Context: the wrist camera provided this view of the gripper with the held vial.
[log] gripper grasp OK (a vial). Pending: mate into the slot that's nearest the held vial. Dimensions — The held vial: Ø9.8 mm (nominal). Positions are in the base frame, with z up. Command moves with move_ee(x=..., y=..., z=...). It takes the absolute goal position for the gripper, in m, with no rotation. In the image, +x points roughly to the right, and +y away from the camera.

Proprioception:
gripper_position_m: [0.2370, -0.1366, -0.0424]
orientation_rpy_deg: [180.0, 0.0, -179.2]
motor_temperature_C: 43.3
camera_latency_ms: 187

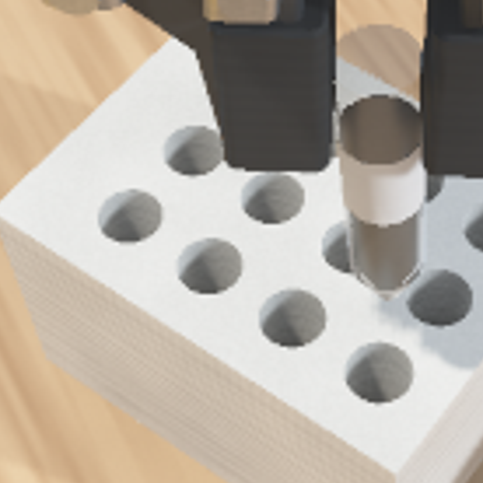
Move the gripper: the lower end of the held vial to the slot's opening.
move_ee(x=0.2363, y=-0.1351, z=-0.0676)
